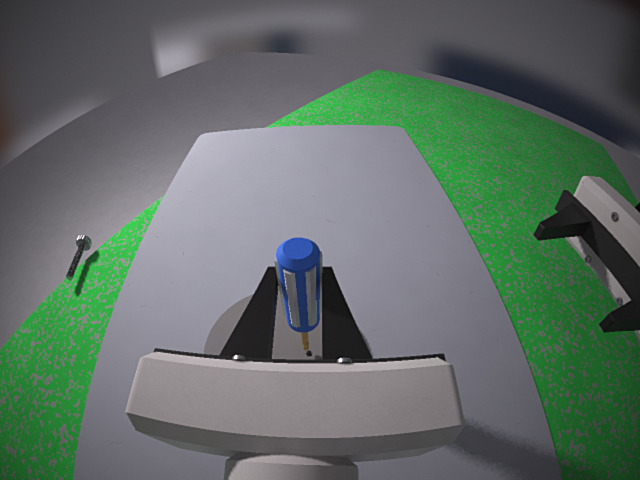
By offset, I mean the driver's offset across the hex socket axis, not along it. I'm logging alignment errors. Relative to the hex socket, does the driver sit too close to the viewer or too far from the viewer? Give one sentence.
It sits too far from the viewer.

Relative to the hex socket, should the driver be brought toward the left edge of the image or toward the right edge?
It should be brought toward the right edge.

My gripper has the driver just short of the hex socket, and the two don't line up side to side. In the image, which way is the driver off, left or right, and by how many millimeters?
Left, 2 mm

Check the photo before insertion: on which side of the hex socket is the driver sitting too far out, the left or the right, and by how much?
The left, 2 mm
